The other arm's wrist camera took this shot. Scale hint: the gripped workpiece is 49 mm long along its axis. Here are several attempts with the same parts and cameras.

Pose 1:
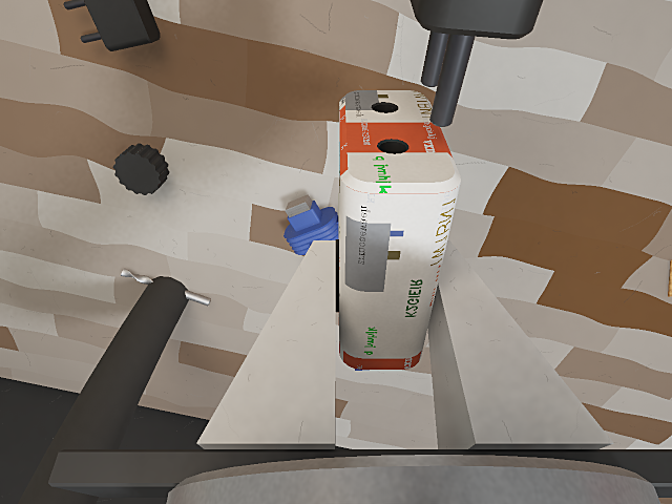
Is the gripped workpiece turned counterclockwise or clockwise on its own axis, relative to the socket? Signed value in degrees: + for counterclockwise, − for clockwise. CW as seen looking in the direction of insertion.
-3
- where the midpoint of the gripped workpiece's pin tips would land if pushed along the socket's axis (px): (431, 124)

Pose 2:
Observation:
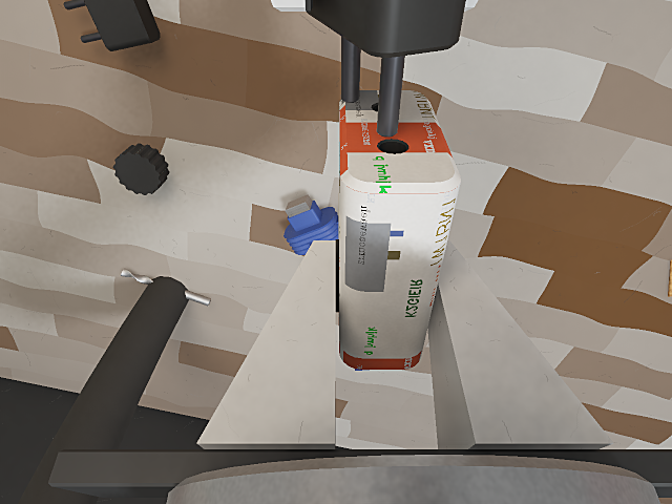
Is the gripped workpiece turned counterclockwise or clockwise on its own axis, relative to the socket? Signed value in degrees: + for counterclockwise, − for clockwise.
23
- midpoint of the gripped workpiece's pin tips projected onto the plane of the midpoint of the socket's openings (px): (367, 116)

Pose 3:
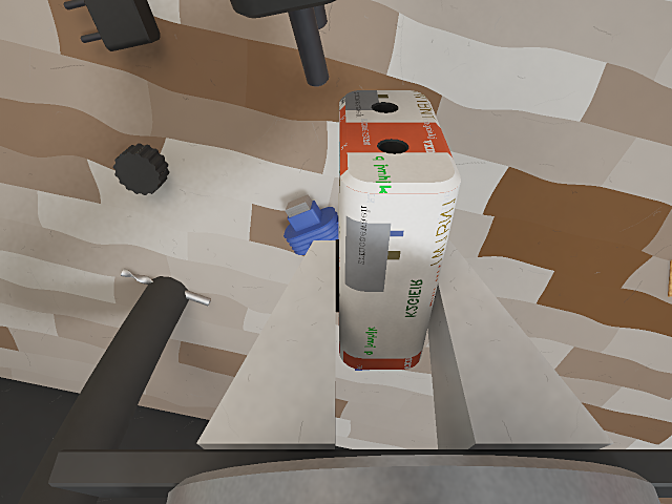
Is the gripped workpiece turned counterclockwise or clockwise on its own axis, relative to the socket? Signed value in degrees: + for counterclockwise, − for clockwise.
0
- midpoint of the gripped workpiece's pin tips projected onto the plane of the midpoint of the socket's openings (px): (319, 116)

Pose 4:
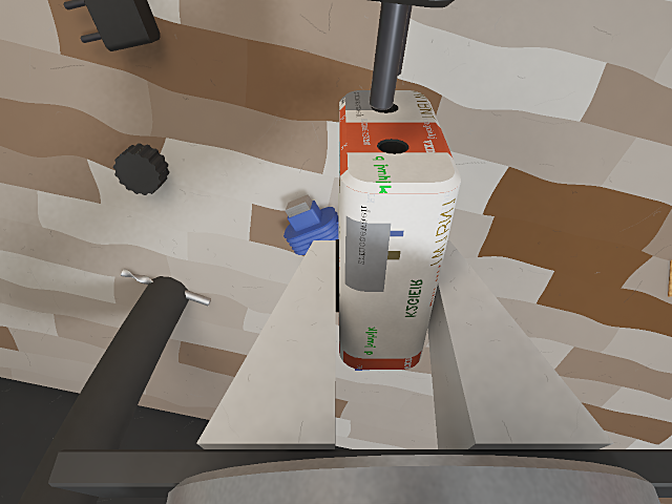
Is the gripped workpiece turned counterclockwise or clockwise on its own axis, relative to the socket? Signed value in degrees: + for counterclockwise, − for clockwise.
-11
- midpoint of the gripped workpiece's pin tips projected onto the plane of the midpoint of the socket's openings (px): (383, 128)

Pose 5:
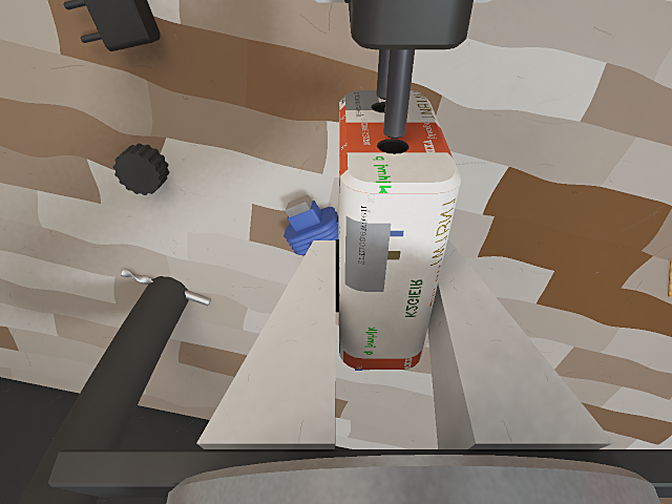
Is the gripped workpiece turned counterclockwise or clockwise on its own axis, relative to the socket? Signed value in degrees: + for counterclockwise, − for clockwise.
0
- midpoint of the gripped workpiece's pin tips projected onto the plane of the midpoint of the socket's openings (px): (388, 125)

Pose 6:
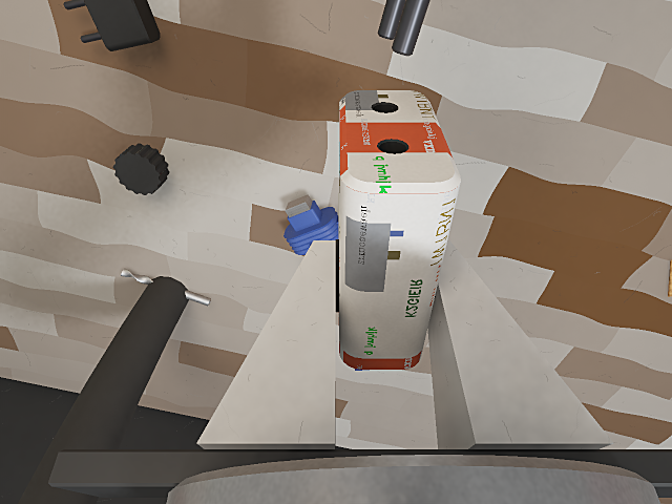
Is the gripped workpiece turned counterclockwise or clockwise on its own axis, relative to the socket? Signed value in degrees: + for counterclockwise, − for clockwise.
3
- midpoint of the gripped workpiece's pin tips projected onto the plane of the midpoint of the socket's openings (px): (387, 105)

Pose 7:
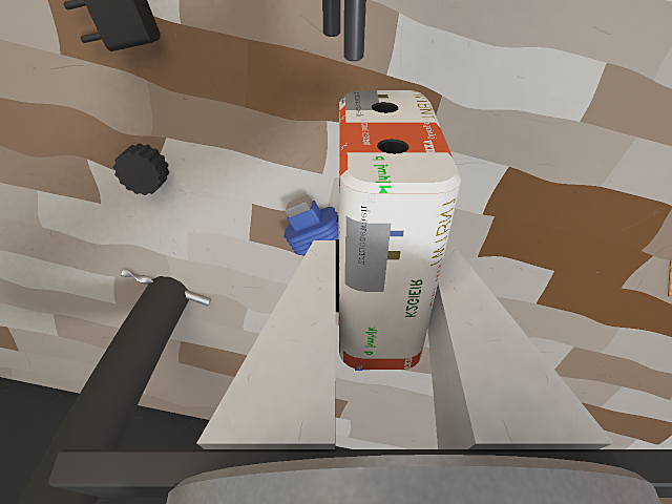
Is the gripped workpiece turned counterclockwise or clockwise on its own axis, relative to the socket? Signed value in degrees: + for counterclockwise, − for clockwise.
15
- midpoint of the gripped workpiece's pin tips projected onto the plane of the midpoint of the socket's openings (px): (341, 92)

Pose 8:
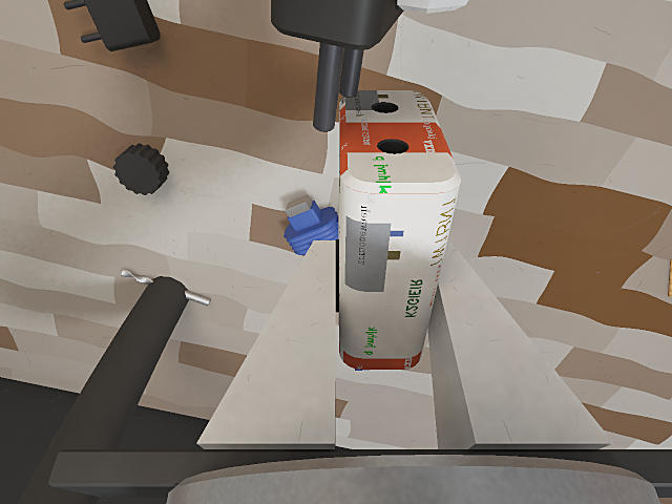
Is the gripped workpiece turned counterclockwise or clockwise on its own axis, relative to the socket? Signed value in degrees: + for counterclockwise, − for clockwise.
-16
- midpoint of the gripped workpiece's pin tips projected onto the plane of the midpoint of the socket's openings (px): (336, 122)
